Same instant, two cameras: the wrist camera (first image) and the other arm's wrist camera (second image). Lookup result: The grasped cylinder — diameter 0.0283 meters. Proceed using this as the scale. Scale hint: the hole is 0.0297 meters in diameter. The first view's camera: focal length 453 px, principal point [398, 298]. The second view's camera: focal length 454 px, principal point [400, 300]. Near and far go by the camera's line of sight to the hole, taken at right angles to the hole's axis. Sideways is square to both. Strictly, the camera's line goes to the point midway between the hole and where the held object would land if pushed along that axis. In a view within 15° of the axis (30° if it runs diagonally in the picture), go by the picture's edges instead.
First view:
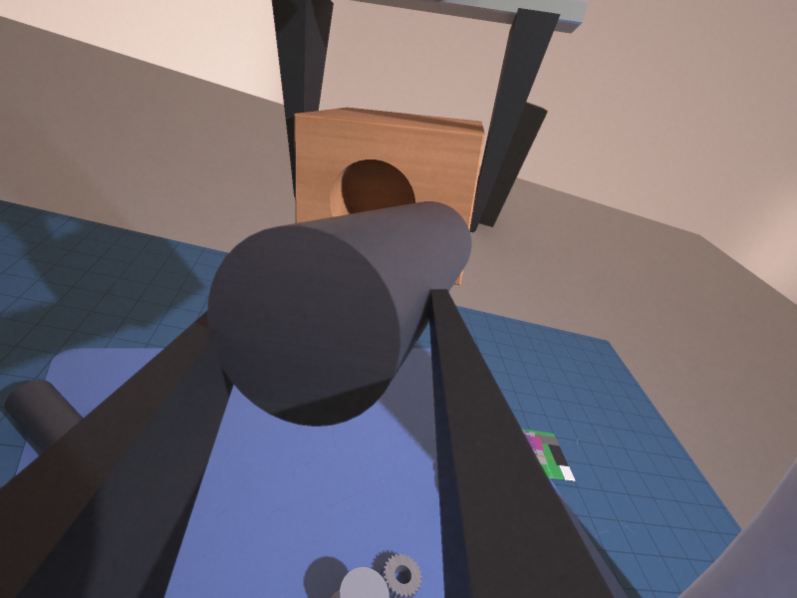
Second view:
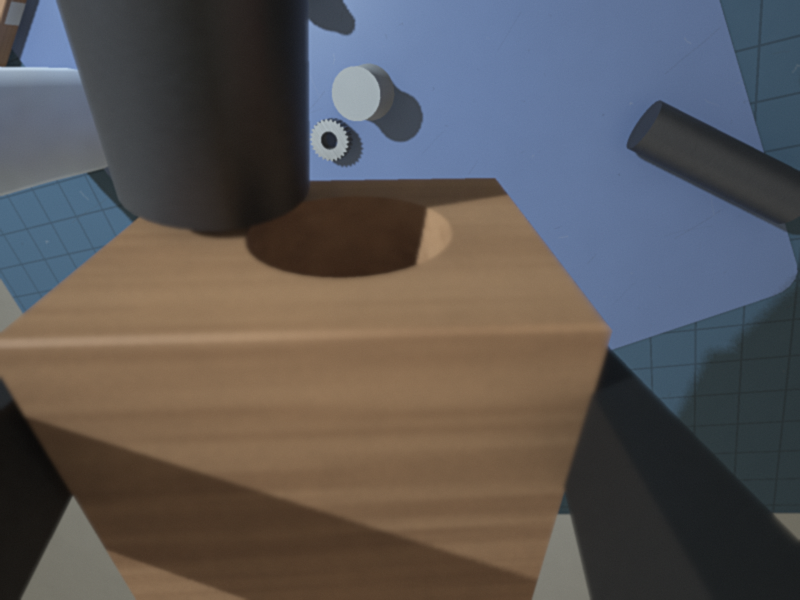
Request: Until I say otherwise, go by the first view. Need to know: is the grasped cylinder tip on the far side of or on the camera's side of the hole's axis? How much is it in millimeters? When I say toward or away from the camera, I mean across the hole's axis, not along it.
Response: far side, 1 mm
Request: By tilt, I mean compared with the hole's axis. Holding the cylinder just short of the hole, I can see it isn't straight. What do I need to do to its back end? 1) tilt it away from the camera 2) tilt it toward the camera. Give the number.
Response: 1
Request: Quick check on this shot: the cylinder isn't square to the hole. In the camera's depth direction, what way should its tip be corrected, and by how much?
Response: Toward the camera, 6°
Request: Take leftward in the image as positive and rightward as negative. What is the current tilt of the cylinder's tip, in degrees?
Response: -10°
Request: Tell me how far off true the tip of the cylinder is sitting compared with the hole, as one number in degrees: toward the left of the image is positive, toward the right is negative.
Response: -10°
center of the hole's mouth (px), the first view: [372, 204]
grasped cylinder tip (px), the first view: [429, 244]
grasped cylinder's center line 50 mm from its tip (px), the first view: [389, 270]
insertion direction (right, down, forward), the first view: [0.15, -0.41, 0.90]
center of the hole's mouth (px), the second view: [350, 229]
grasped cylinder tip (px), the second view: [218, 181]
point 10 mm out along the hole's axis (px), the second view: [346, 160]
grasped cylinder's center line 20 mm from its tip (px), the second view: [197, 40]
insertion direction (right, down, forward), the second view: [0.00, 0.85, 0.52]
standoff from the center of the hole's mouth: 4 mm
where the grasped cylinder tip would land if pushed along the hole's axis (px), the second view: [224, 208]
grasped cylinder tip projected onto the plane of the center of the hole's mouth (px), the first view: [430, 240]
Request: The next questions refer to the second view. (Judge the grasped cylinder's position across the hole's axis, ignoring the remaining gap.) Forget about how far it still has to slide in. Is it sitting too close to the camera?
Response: No
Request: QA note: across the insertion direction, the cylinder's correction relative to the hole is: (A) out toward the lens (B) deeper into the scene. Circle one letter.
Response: A
